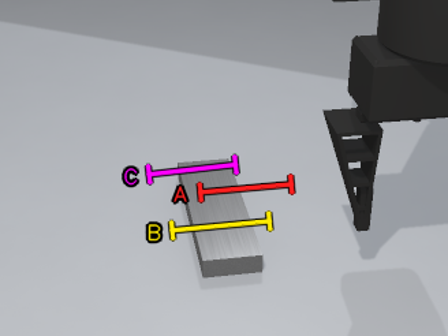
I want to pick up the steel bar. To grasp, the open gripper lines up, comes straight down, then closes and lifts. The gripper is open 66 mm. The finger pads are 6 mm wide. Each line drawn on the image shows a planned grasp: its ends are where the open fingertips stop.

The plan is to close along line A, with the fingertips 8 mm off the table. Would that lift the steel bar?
No.
